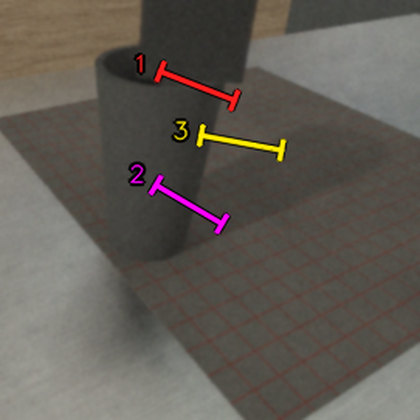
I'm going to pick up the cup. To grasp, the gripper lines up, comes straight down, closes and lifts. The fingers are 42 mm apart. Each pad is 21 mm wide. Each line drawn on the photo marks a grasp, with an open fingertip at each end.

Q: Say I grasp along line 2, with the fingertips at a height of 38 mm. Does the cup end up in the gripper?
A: Yes
